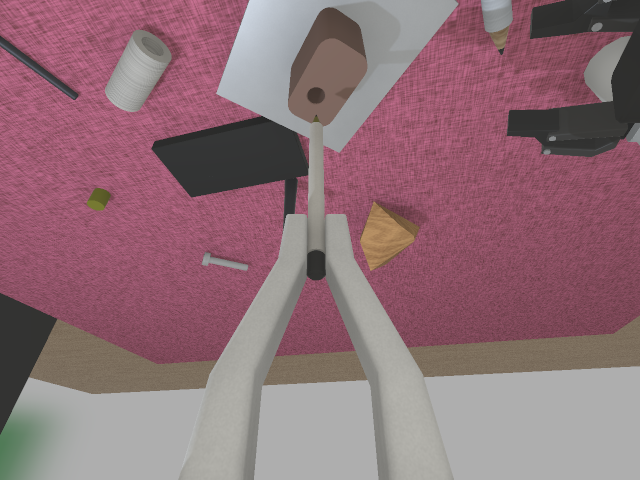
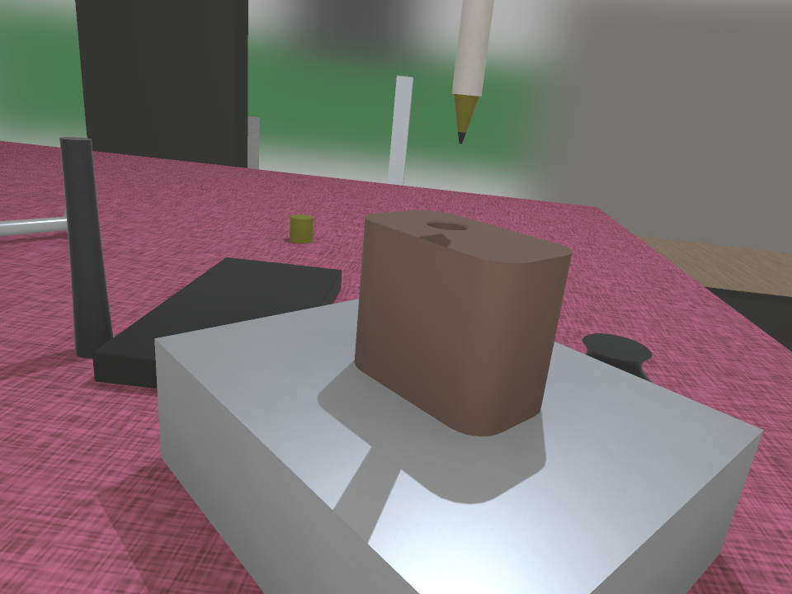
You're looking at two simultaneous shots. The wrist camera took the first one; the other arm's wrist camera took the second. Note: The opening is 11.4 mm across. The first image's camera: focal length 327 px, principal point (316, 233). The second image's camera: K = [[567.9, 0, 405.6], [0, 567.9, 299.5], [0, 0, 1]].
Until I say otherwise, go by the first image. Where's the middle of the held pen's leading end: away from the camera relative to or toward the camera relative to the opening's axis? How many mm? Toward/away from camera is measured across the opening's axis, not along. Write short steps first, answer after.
The first image: leading end at (316, 115), opening at (316, 96)
The second image: leading end at (460, 143), opening at (447, 225)
Let g be the gap along the axis, d the offset away from the first image's camera, and s the offset to the right in the first image
s ≈ 0.0 mm
In the first image it looks 10.6 mm out along the axis: 0.51 g + 0.86 d = 10.6
In the second image it looks 21.9 mm out along the axis: 0.98 g + 0.04 d - 0.19 s = 21.9
Solving: g = 22.4 mm, d = -0.9 mm
Answer: Toward, 0.9 mm
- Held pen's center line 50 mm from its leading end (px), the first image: (316, 172)
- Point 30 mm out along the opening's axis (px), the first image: (316, 124)
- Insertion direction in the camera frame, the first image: [0.00, -0.80, 0.60]
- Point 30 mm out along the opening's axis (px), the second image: (461, 113)
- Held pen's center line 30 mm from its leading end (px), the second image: (475, 21)
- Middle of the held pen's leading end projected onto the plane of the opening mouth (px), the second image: (450, 225)
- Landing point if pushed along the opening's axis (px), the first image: (316, 94)
